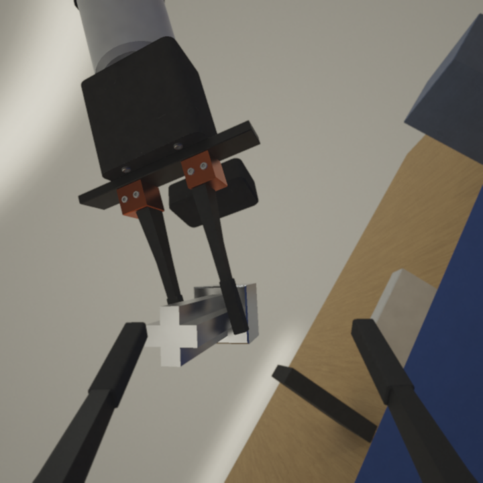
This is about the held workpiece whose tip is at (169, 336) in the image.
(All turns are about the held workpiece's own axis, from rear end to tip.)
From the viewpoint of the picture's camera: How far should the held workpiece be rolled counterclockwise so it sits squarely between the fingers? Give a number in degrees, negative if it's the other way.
15
